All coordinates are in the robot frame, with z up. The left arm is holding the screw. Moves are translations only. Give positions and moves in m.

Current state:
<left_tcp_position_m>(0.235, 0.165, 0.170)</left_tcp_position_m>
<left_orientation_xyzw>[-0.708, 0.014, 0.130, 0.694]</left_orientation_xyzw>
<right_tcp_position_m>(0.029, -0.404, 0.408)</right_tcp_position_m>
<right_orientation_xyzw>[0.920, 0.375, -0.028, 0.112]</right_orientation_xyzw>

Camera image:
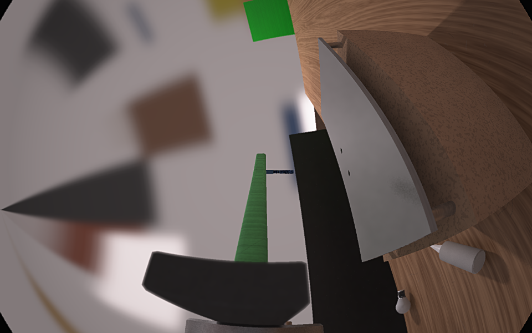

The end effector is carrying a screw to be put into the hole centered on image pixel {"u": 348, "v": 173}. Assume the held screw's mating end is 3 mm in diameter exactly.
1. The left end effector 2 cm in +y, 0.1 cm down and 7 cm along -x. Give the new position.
(0.165, 0.185, 0.169)
